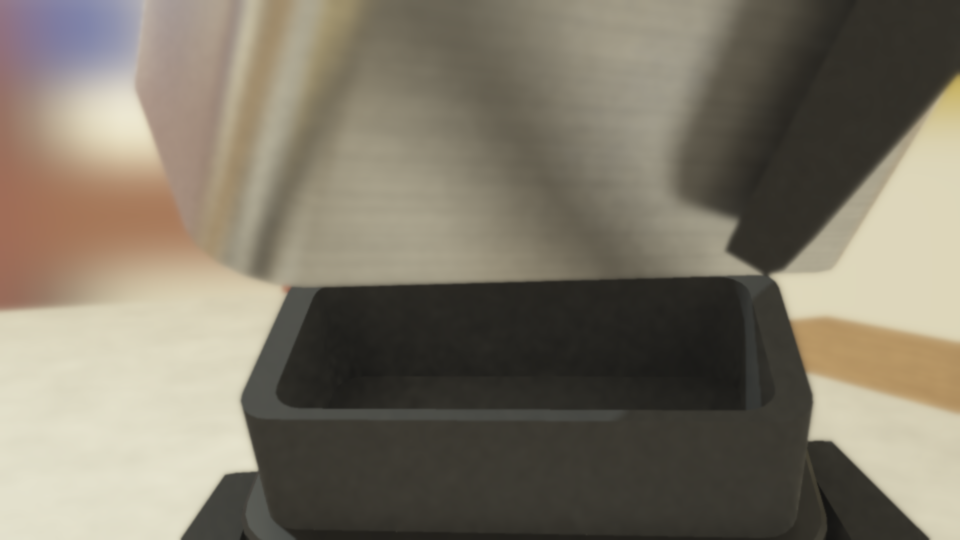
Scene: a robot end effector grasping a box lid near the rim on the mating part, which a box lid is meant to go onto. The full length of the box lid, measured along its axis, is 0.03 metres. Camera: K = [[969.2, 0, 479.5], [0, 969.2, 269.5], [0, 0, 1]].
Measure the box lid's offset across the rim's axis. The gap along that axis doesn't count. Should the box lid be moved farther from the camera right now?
Yes

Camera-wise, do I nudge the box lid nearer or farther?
farther
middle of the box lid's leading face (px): (514, 171)
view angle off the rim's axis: 54°

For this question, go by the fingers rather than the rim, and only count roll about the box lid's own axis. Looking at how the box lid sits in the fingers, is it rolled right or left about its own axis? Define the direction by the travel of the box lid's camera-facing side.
left
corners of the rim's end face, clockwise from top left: (295, 273), (773, 268), (822, 422), (229, 418)

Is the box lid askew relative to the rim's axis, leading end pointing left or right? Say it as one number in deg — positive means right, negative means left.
-22

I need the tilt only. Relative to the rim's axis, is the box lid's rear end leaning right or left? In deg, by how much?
right, 22°
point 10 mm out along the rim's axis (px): (518, 257)

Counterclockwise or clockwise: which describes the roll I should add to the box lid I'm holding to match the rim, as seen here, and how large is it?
Clockwise, 31°.

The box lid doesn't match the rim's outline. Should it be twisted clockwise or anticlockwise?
clockwise

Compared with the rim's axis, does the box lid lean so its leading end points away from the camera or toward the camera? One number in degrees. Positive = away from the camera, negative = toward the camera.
1
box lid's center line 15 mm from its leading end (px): (575, 12)
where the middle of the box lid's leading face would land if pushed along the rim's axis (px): (525, 374)
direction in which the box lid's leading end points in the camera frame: [-0.30, 0.79, 0.53]
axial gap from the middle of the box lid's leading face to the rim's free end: 0.0228 m
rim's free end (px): (522, 337)
